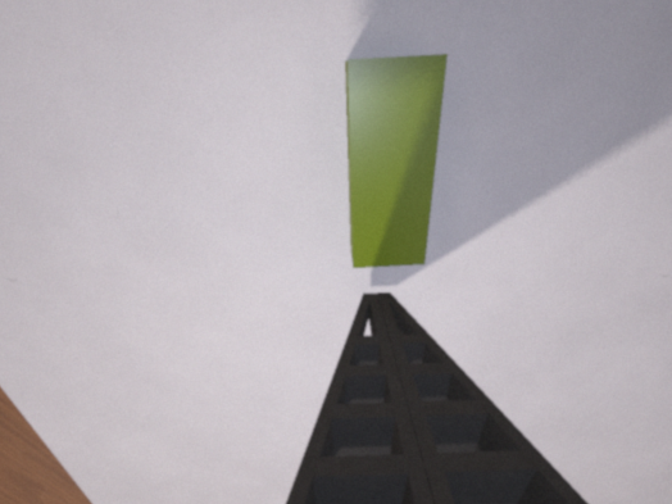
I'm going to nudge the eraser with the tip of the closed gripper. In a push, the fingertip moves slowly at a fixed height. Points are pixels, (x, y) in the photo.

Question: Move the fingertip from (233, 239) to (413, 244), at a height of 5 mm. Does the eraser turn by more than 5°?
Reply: Yes.
